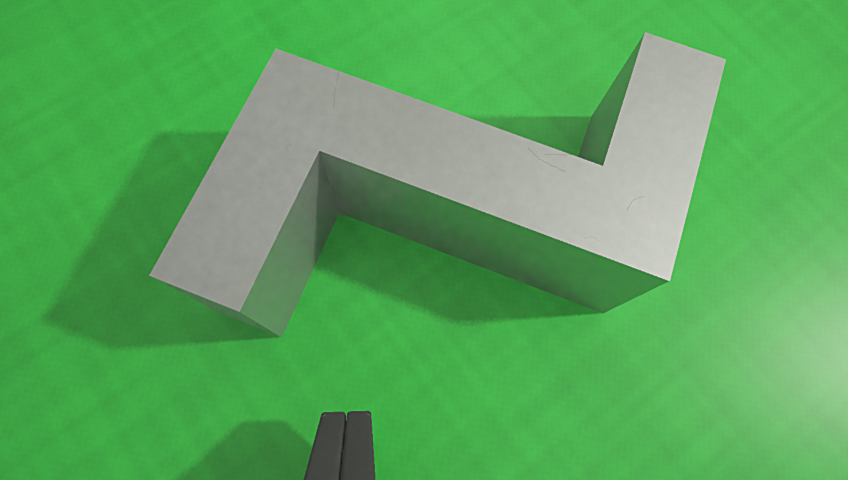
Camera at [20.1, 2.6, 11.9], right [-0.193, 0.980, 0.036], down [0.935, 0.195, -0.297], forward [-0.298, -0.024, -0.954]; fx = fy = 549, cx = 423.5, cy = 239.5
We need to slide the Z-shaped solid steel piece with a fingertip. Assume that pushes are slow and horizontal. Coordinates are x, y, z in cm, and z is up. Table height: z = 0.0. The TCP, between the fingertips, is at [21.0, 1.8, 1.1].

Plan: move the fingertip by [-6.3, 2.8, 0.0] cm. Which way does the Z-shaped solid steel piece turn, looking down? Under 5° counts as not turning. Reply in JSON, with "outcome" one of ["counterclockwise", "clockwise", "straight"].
{"outcome": "counterclockwise"}

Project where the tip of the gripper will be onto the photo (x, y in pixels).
[545, 171]

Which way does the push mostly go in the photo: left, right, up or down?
up

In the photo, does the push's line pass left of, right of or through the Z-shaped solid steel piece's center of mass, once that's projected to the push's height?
Right of it

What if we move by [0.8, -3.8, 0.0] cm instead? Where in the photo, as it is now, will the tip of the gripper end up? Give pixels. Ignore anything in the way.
[130, 455]
